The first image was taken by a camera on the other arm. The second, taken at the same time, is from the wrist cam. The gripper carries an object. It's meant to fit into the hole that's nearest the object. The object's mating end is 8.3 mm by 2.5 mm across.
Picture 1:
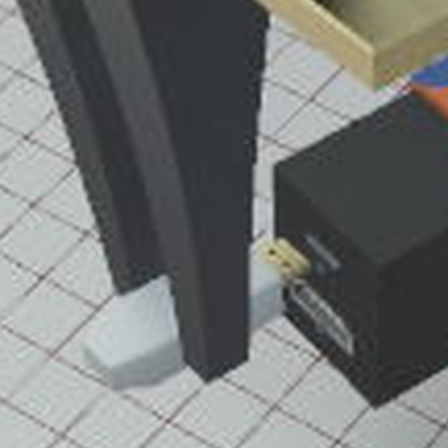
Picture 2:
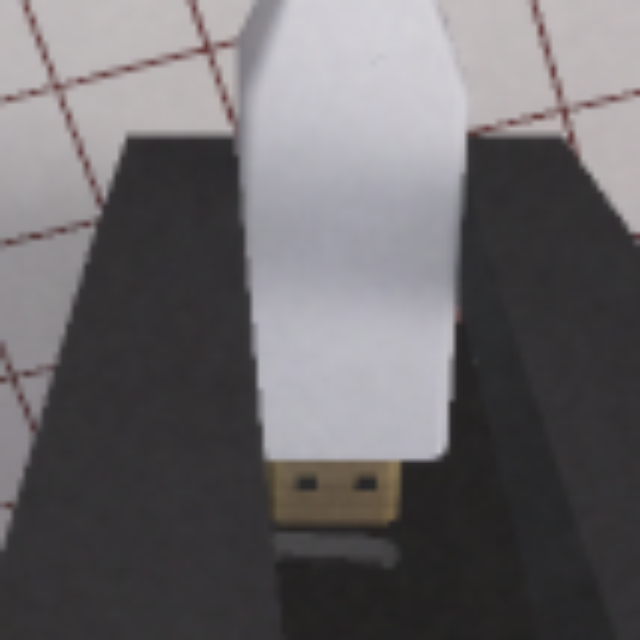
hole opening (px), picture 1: [320, 249]
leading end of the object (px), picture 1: [296, 254]
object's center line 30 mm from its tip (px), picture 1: [136, 343]
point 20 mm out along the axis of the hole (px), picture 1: [216, 307]
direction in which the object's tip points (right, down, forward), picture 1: [0.83, -0.47, 0.32]
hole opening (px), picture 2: [330, 550]
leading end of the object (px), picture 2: [332, 512]
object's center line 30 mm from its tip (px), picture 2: [349, 85]
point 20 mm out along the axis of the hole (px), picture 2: [340, 285]
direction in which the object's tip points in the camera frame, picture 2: [0.00, 0.93, 0.37]
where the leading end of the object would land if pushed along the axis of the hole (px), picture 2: [329, 572]
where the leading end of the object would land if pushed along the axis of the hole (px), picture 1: [320, 240]
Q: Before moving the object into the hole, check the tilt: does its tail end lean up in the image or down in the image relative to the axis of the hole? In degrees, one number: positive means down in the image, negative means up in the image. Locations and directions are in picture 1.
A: 0
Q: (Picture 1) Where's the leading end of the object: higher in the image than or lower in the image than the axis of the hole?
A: higher
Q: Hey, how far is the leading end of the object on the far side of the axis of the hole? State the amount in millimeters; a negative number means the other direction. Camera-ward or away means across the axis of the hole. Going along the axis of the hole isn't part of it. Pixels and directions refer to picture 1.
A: -2
